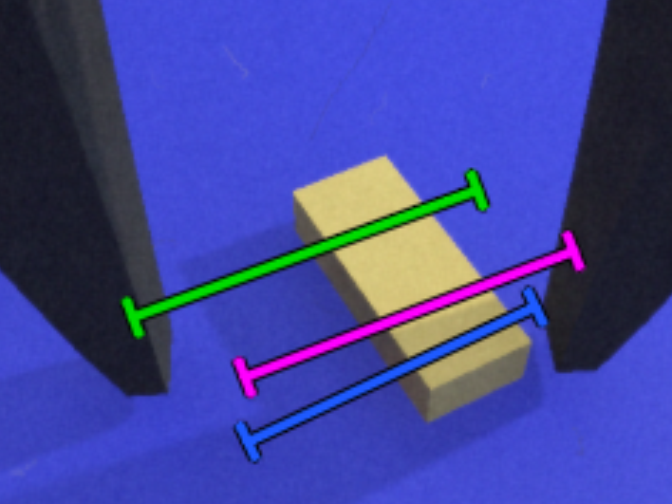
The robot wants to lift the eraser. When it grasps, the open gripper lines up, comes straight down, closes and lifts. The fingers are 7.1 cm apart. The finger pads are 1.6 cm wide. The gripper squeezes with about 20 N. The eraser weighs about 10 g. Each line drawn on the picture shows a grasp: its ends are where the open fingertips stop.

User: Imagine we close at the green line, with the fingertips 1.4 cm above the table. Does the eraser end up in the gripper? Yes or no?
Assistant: No
